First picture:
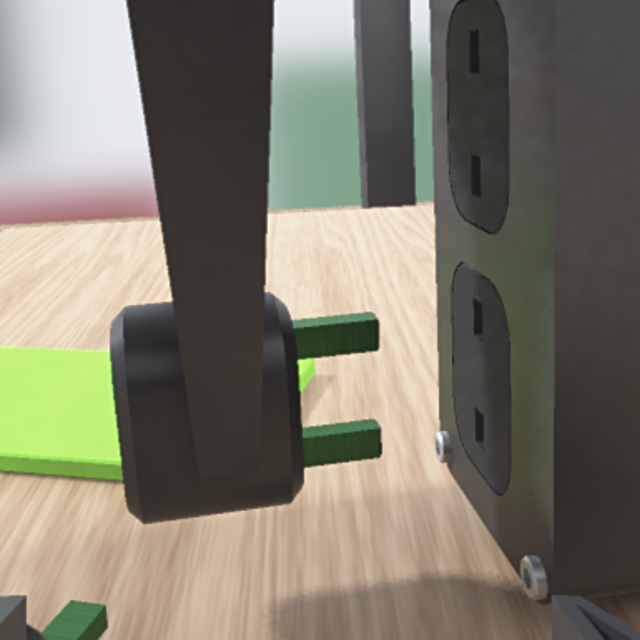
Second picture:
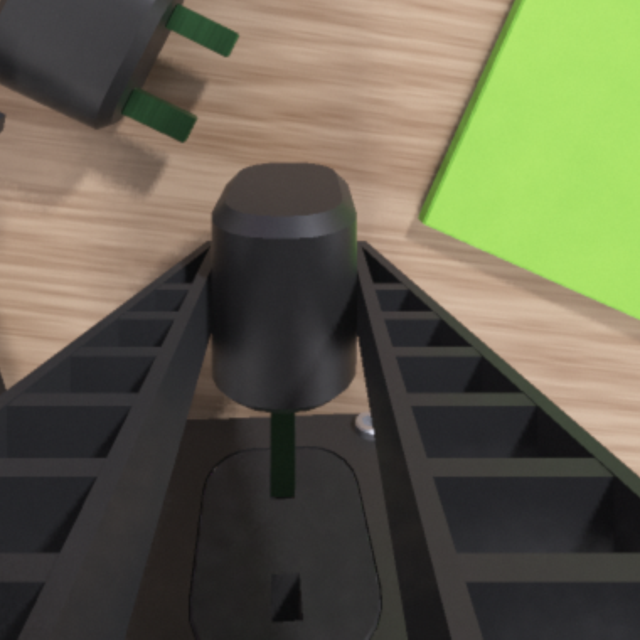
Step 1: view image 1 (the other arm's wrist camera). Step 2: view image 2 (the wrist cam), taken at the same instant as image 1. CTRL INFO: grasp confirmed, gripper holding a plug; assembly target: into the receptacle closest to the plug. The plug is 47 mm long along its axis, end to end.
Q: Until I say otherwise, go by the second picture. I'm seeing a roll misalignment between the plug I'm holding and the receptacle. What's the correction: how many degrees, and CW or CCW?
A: 5° CCW
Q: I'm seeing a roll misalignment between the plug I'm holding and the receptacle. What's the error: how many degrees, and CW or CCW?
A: 5° CW
